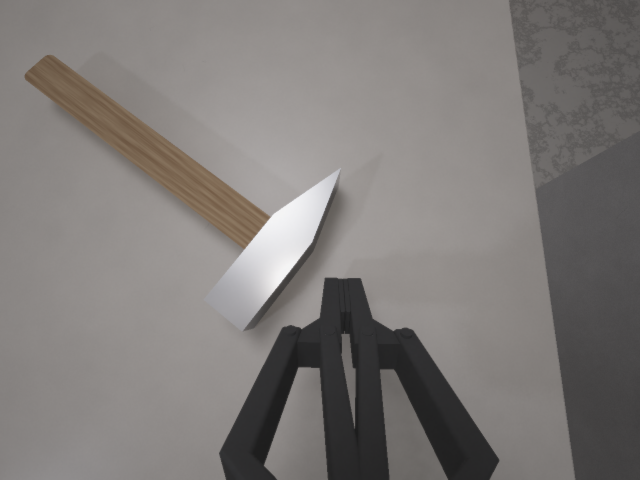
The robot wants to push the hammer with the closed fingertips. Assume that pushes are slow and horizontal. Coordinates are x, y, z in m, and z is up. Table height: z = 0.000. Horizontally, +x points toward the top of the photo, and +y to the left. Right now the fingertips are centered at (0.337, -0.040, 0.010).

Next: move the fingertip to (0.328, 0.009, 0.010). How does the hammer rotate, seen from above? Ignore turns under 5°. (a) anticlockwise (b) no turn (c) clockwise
c

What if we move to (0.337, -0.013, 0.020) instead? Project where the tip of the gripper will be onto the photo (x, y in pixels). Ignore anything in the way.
(289, 287)

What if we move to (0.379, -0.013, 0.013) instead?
(292, 210)
